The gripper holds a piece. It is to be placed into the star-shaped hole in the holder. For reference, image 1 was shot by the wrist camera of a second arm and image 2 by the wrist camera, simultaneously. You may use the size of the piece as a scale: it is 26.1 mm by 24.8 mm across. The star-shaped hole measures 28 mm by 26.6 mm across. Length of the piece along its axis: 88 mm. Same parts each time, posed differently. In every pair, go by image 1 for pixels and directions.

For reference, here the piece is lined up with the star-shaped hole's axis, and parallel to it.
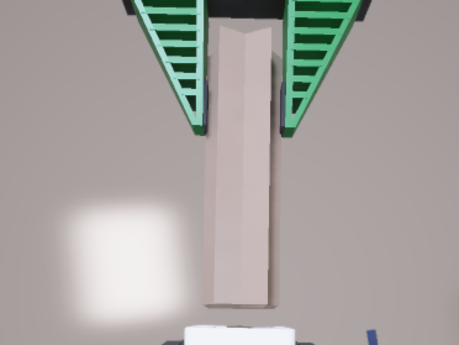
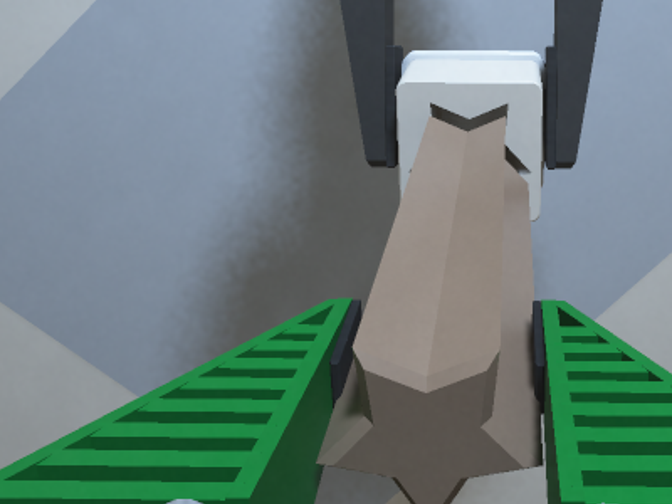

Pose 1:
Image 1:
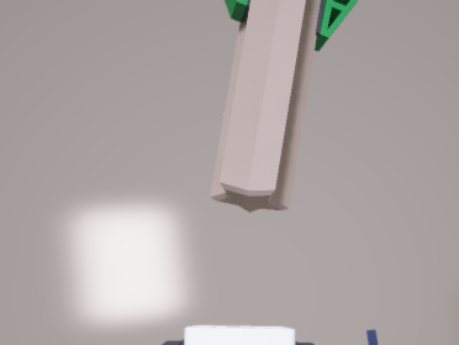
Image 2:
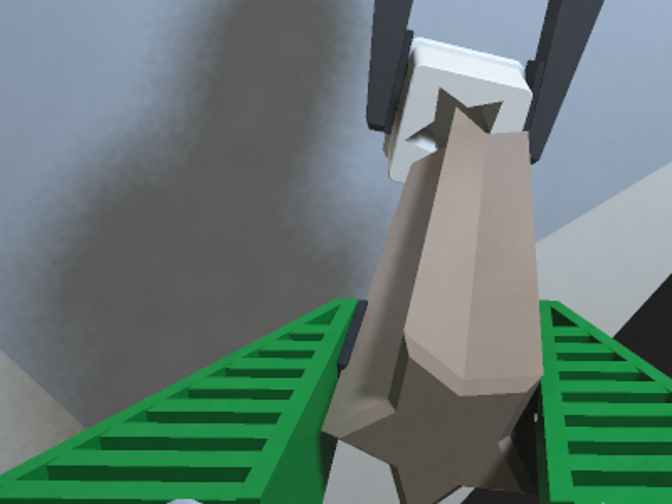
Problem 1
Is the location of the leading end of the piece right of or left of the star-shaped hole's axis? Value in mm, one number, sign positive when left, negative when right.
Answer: -1.8
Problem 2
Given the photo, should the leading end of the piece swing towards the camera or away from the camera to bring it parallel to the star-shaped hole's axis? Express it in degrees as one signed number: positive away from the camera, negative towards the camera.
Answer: 1
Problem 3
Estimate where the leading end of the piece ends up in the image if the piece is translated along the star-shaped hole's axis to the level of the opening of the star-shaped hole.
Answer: (246, 327)
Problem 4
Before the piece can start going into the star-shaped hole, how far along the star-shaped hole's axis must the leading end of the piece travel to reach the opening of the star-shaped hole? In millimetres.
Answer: 39.1 mm
